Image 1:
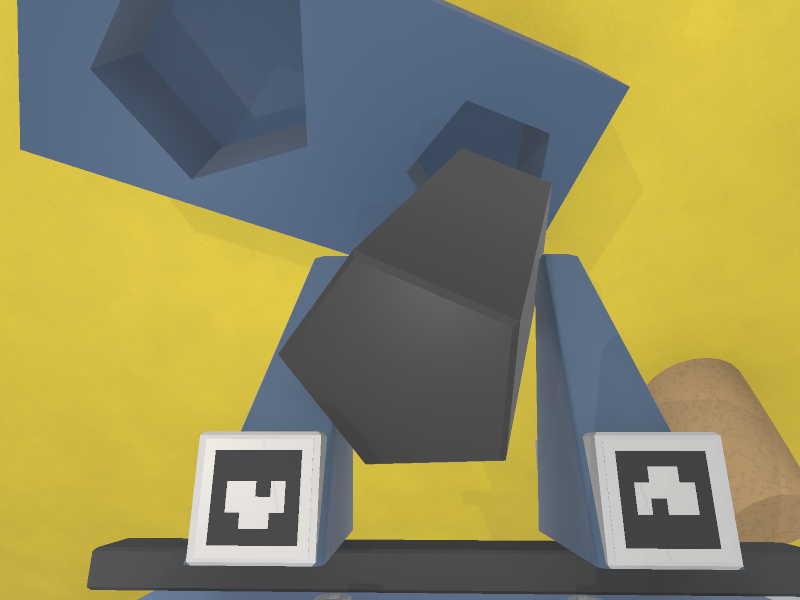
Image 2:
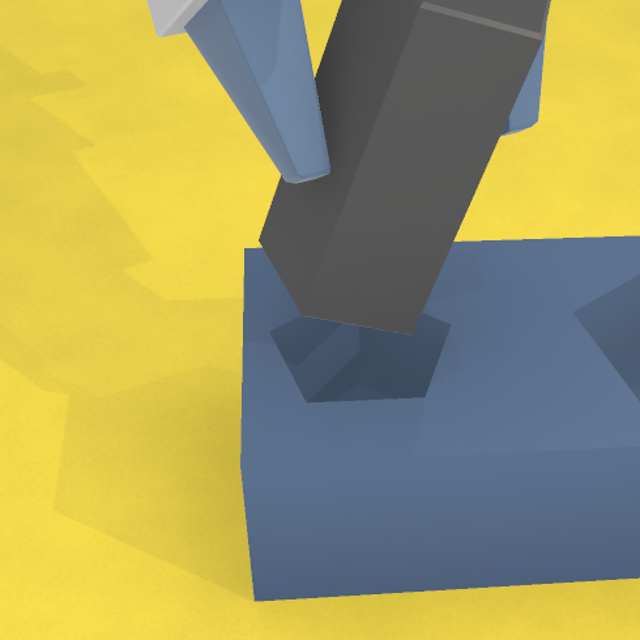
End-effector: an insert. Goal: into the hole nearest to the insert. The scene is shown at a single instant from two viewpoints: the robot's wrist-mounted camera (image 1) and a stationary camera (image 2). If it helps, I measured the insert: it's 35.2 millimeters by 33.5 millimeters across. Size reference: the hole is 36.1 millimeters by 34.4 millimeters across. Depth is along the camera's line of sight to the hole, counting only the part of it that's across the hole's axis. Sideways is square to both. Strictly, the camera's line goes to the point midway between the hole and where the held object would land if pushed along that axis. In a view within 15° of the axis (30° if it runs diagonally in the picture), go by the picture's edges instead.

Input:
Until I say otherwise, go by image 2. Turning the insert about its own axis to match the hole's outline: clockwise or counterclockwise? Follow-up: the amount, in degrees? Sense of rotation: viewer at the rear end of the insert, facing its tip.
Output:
clockwise, 4°

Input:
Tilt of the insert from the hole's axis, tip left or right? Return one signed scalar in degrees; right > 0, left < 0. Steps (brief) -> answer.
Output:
Tip at (347, 278)
50 mm back along its center line: (434, 60)
If it were straight, that would be at (340, 50)
The difference has a component of 94.4 px right
At about 5.76 px/mm, that's 94.4 / 5.76 = 16.4 mm
Its rear end leans asin(16.4 / 50) = 19° that way, so its tip points left
Answer: -19

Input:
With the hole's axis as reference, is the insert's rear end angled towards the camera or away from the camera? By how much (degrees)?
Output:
away, 1°

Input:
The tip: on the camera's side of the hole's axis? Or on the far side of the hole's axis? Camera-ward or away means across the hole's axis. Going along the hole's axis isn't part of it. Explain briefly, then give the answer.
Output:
Image 2: tip at (347, 278), hole at (362, 347)
Image 1: tip at (483, 222), hole at (481, 175)
Let g be the gap along the axis, d the offset away from image 2's camera, and s the offset to the right in image 2
s ≈ -2.5 mm
In image 2 it looks 13.4 mm out along the axis: 0.76 g + 0.65 d = 13.4
In image 1 it looks -3.7 mm across the axis (right is positive): -0.73 d - 0.68 s = -3.7
Solving: g = 11.3 mm, d = 7.4 mm
Answer: far side

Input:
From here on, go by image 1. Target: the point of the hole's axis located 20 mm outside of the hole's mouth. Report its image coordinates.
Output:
(493, 207)

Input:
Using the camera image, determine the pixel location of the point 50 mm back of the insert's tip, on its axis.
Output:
(430, 319)

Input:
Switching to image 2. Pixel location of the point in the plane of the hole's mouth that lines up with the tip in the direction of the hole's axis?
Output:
(349, 323)

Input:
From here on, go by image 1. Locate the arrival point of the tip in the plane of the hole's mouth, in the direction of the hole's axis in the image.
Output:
(476, 204)

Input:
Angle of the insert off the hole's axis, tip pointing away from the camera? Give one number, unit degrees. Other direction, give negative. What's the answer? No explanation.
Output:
13

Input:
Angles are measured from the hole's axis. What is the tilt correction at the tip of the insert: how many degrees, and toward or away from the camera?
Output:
13° toward the camera
